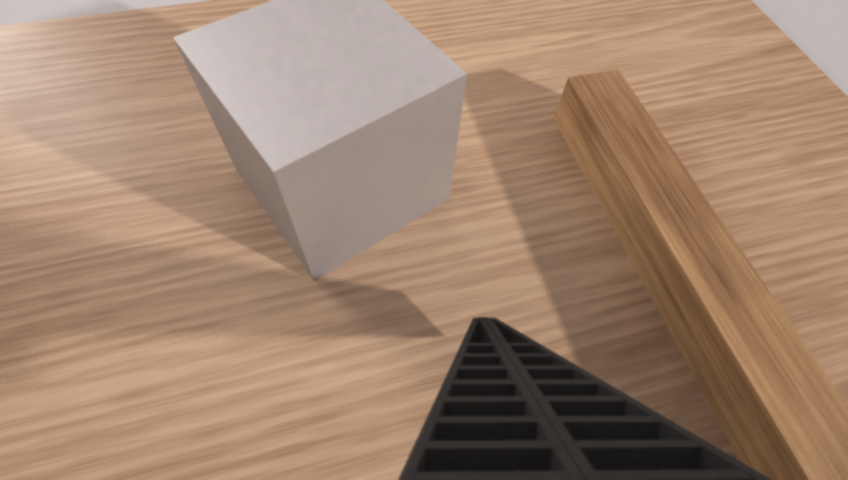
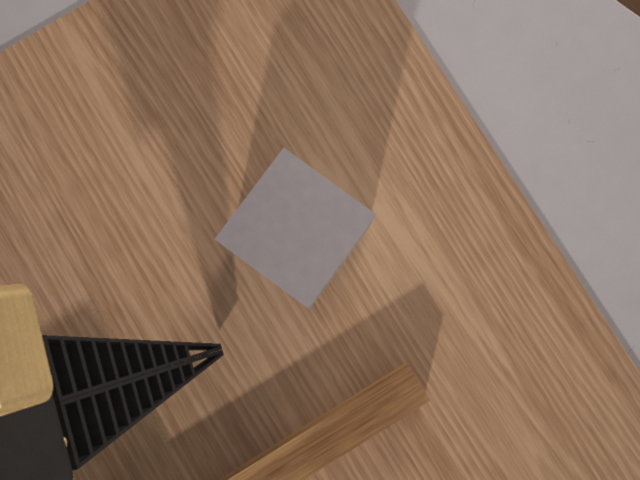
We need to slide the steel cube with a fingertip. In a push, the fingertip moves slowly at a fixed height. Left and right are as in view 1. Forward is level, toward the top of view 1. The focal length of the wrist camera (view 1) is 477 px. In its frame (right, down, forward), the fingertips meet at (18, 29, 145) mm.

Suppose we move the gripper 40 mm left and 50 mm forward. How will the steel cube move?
It slides along with almost no turn.

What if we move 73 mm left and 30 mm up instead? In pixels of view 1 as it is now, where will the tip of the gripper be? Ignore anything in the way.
(206, 290)
